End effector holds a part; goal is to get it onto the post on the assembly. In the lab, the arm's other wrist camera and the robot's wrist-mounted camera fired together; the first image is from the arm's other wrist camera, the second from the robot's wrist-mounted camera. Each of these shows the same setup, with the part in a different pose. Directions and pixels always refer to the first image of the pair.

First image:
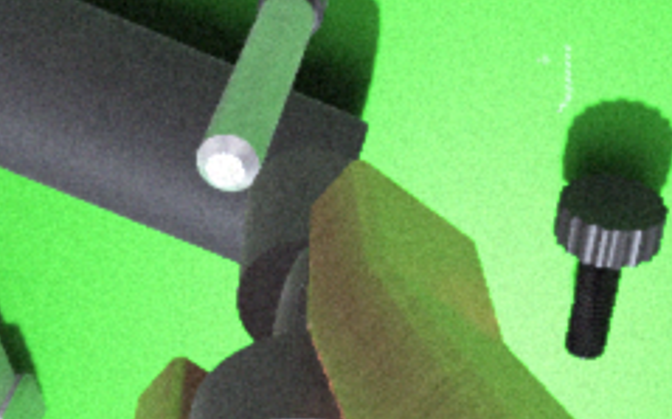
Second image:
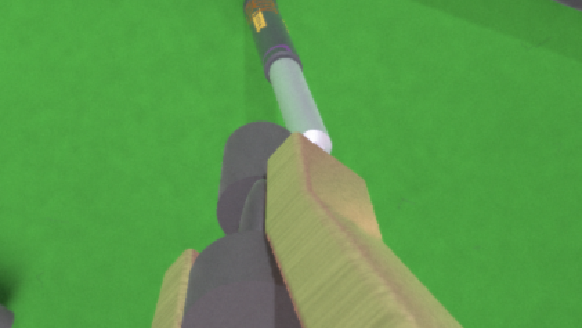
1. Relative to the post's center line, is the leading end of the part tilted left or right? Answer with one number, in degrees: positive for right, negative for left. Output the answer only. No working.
-7

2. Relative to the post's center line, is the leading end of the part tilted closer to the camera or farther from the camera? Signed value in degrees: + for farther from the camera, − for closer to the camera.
5

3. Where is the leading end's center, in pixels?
[311, 205]

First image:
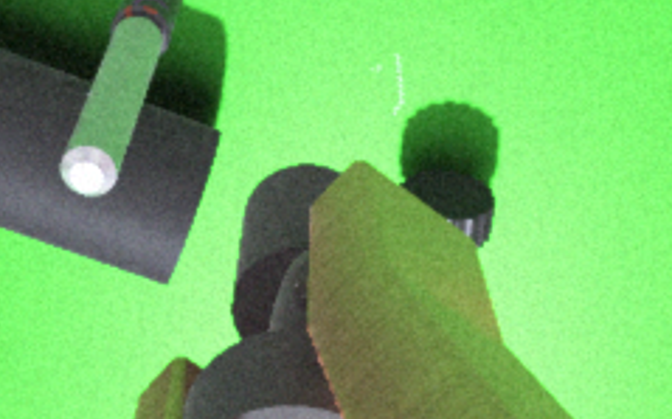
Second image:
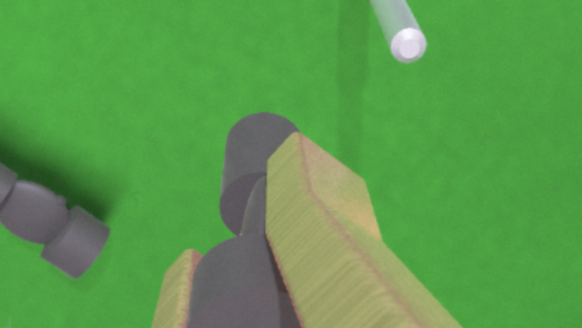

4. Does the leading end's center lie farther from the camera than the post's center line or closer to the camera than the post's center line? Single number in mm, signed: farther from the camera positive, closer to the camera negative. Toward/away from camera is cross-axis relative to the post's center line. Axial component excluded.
-18

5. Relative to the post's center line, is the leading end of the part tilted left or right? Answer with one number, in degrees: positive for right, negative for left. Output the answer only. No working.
-2

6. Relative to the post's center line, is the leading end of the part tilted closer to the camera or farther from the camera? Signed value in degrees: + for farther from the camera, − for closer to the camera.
6

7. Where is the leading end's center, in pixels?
[307, 221]

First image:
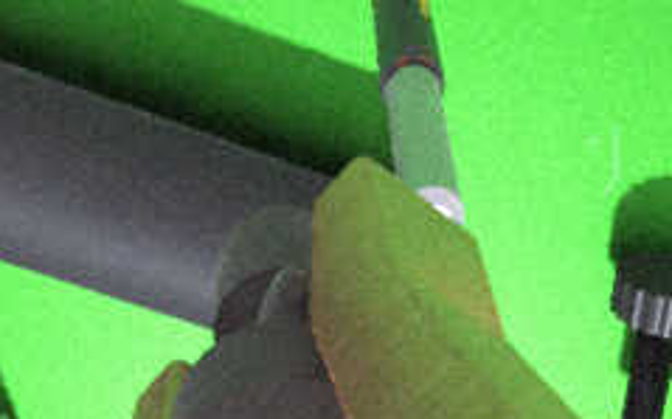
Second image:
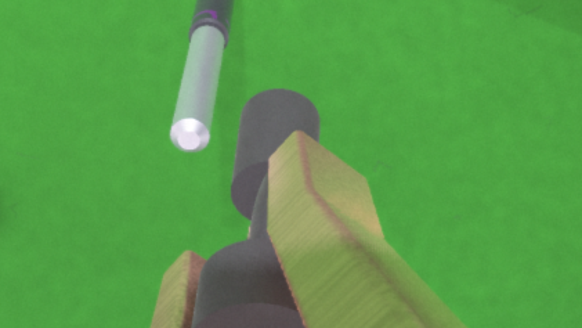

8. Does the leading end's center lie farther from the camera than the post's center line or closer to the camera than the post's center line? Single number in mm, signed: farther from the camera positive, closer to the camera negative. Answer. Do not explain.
4

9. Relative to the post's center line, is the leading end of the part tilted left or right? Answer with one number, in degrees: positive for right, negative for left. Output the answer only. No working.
-2

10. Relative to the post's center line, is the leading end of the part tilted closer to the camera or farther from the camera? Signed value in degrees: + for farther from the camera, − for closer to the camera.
6

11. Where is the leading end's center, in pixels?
[282, 265]
